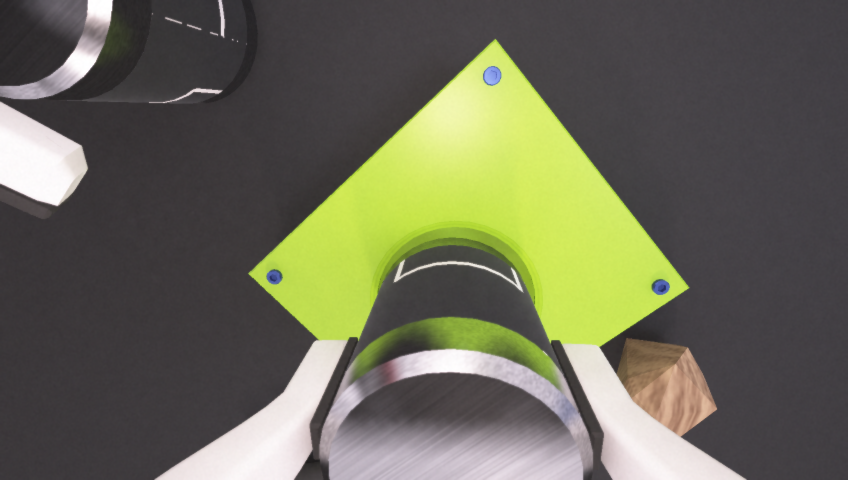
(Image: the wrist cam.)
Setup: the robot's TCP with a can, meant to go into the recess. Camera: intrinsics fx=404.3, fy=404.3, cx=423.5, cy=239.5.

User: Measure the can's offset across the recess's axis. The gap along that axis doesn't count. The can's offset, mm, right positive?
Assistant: -0.7 mm

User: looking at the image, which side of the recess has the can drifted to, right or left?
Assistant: left
